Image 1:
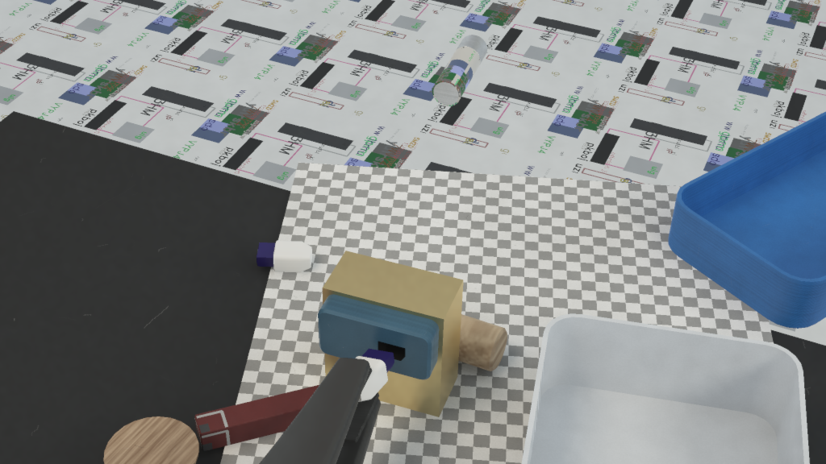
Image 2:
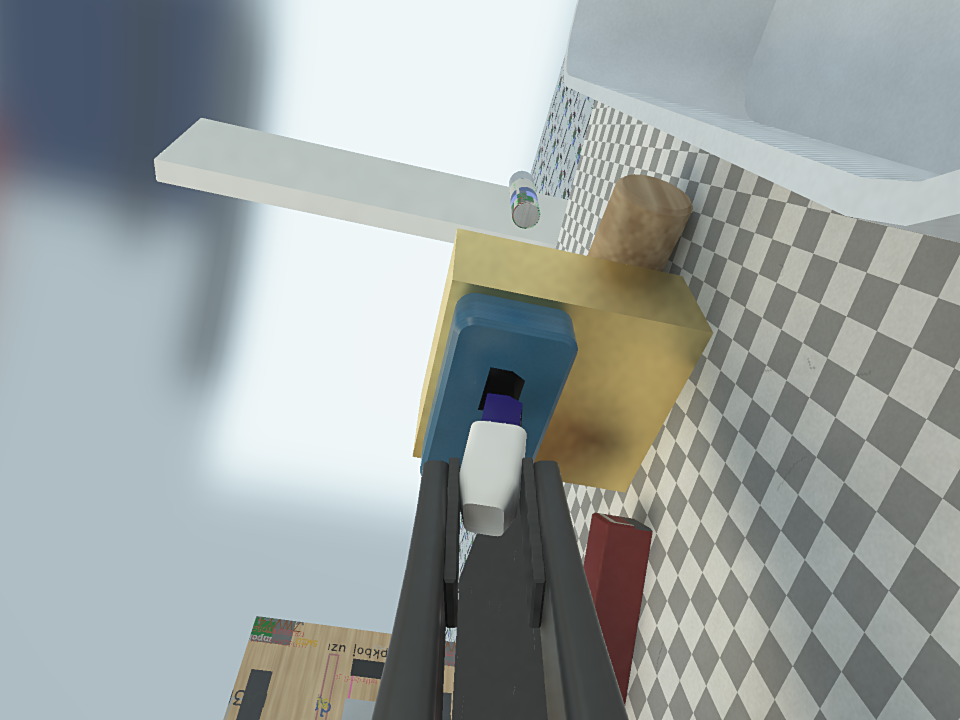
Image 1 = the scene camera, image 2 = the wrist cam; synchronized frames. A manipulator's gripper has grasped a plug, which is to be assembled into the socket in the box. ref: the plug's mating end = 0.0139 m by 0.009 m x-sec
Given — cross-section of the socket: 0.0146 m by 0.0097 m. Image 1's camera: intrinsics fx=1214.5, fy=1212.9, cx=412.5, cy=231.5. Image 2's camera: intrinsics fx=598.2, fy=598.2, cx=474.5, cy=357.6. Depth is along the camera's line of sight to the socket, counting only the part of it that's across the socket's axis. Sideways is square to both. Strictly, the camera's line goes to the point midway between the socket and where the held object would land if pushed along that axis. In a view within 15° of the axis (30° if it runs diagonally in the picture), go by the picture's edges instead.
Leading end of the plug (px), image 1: (382, 358)
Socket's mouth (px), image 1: (391, 351)
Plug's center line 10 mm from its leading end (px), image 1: (372, 368)
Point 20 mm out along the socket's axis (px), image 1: (377, 378)
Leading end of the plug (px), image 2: (504, 413)
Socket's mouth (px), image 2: (502, 392)
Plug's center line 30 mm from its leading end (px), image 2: (484, 512)
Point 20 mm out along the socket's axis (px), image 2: (503, 447)
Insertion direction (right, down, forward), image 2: [0.02, -0.59, 0.81]
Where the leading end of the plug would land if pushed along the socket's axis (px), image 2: (504, 402)
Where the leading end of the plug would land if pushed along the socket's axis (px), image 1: (385, 352)
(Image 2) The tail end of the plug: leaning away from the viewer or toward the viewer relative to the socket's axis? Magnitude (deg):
Away, 6 degrees
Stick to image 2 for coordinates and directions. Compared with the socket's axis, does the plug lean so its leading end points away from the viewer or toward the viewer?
Toward
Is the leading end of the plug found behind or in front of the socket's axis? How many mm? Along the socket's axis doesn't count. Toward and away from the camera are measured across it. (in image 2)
Behind, 3 mm
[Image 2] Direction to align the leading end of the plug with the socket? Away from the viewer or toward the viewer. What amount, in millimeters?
Toward, 3 mm
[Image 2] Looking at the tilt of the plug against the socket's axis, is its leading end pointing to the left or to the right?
Right
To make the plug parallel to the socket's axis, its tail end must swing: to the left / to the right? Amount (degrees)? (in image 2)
Right, 10 degrees
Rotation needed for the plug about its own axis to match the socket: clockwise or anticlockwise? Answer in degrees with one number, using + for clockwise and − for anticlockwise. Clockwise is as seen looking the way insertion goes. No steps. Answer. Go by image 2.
13
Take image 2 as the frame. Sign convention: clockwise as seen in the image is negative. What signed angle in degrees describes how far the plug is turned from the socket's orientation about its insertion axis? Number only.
13
